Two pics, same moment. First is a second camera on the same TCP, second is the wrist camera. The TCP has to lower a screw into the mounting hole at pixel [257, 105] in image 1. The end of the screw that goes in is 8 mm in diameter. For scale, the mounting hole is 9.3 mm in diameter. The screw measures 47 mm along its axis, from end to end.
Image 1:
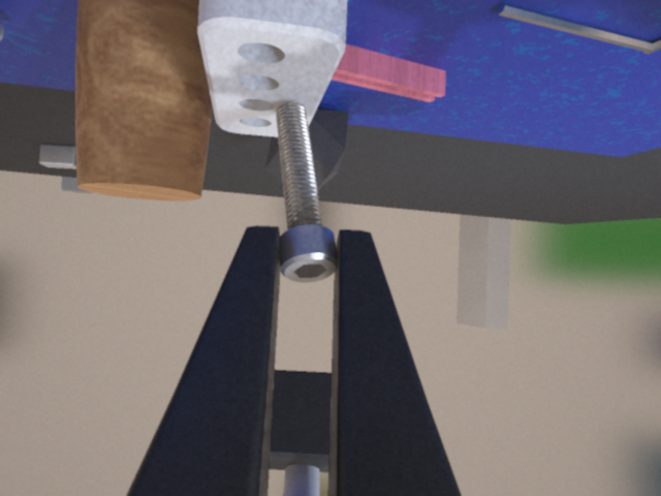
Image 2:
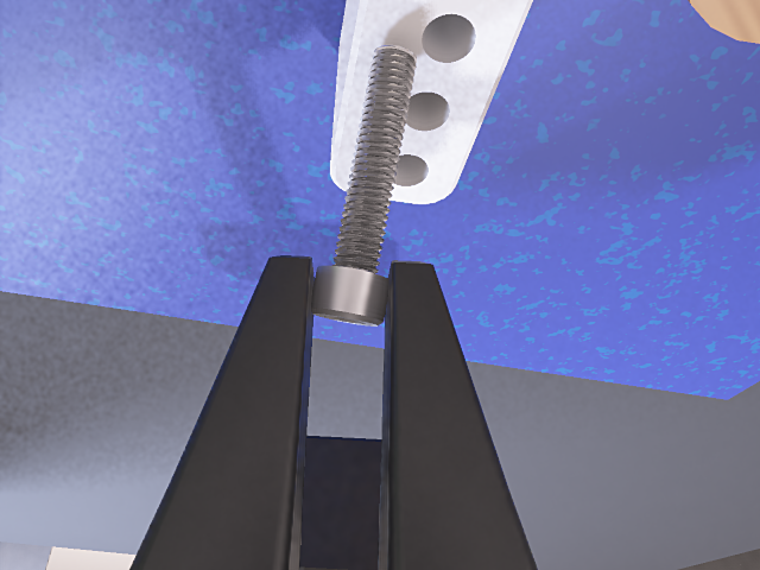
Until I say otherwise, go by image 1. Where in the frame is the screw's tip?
(290, 111)
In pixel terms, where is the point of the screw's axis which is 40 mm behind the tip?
(306, 243)
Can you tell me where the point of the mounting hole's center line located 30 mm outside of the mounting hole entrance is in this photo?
(251, 218)
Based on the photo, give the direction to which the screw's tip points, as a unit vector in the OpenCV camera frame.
[-0.13, -0.86, 0.49]
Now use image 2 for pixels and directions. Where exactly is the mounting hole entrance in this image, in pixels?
(448, 39)
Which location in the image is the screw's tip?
(395, 56)
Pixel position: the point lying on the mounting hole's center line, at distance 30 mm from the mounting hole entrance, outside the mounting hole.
(460, 159)
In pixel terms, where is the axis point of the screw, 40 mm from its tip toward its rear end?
(353, 280)
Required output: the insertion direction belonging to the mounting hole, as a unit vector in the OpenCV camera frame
[0.01, -0.81, 0.59]
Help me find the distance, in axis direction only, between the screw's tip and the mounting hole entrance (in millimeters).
1.9 mm
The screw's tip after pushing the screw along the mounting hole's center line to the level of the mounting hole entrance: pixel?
(395, 49)
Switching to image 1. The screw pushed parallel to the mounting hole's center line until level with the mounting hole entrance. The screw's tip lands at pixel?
(291, 103)
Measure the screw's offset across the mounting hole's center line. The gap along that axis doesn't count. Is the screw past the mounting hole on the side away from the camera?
No
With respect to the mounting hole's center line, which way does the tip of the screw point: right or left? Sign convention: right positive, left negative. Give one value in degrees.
-6
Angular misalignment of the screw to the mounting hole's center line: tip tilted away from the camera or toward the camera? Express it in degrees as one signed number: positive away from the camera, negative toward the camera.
+29
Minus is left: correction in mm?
-8.8 mm
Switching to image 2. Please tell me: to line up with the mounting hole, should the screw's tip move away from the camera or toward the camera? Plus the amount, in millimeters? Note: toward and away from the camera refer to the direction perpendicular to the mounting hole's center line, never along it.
Toward, 1.1 mm
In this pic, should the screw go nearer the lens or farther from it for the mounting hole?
Nearer
